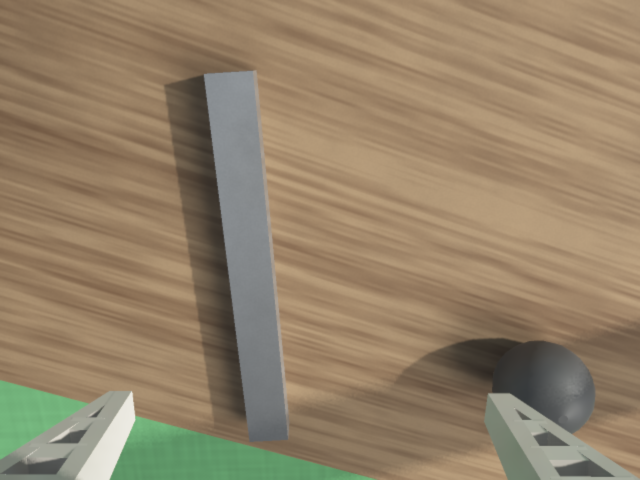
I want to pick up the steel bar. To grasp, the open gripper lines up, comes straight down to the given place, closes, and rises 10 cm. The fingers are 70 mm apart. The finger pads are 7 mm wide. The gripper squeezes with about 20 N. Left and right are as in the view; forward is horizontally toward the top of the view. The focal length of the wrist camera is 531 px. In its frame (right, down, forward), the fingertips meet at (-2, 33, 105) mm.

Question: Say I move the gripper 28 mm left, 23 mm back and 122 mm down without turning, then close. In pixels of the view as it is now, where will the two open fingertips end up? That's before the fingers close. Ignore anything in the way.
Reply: (165, 275) and (329, 276)

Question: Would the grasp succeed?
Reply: Yes
